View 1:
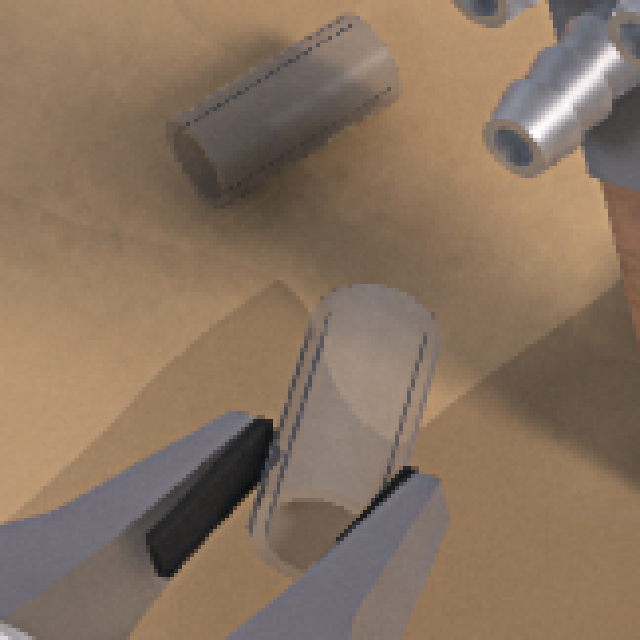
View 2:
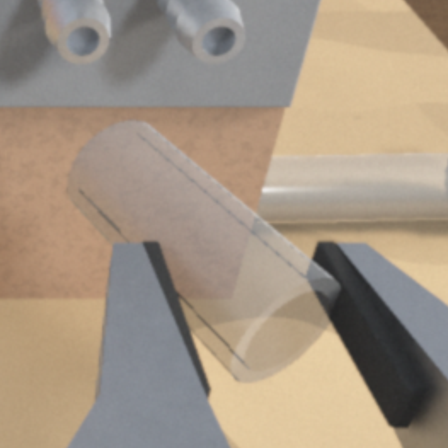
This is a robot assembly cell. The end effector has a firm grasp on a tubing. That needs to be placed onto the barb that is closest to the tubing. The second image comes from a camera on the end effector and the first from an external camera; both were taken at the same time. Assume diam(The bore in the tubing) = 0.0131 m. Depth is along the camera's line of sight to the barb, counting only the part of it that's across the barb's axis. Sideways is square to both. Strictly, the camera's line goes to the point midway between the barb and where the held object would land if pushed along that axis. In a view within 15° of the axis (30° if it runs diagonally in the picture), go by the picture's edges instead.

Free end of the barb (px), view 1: (513, 148)
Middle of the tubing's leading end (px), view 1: (375, 331)
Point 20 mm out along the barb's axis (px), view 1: (424, 242)
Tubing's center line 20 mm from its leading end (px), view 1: (343, 443)
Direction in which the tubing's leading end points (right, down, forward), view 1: [0.06, -0.58, 0.82]
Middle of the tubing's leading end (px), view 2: (112, 165)
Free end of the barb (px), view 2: (83, 41)
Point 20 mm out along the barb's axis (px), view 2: (102, 97)
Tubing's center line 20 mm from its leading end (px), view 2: (198, 247)
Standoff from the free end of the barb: 32 mm
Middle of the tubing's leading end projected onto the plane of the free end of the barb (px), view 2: (79, 64)
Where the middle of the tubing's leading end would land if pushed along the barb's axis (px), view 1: (519, 177)

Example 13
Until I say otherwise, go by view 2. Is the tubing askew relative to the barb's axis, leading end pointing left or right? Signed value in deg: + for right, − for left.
-23

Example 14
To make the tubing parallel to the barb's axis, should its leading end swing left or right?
Right

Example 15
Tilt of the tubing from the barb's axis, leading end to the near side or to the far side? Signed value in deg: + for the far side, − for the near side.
-11

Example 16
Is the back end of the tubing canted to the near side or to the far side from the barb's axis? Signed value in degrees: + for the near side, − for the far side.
-11

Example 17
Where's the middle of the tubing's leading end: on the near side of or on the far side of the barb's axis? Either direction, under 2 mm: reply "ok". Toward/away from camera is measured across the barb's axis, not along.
Far side

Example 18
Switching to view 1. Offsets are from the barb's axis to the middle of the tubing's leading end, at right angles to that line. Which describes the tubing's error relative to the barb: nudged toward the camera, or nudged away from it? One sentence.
It's nudged away from the camera.

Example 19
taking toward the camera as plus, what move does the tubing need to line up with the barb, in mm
+4 mm

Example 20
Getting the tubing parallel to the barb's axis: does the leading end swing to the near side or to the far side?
Near side

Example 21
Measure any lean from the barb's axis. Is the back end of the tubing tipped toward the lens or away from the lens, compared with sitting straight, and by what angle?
Toward the lens, 16°
